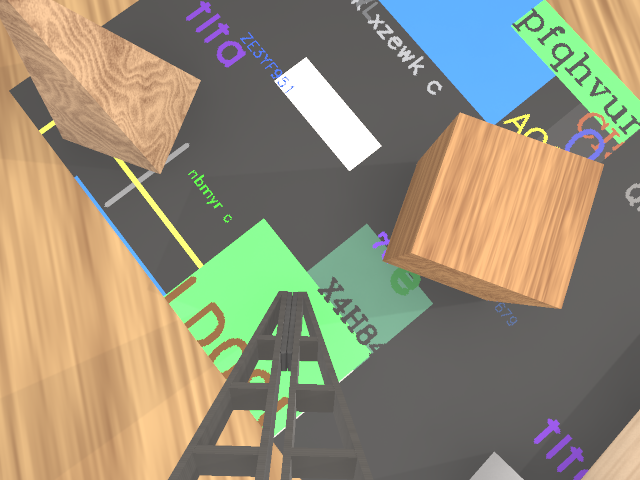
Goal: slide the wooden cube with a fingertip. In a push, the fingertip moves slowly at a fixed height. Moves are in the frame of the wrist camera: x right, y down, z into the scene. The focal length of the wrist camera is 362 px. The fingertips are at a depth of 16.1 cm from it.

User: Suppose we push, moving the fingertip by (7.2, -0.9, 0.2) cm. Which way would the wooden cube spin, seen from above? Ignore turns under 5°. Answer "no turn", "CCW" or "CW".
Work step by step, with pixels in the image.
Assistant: The push goes from (293, 300) to (452, 279).
In the image, it goes mostly right.
The center of mass is at (475, 220). Projected to the push's height, it's at (457, 227).
The push's line passes below the center of mass.
Pushing right, below the center of mass, turns it counterclockwise.
Answer: CCW

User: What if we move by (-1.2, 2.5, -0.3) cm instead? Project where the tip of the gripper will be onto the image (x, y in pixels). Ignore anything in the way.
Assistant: (266, 358)

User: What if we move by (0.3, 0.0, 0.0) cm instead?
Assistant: (300, 300)
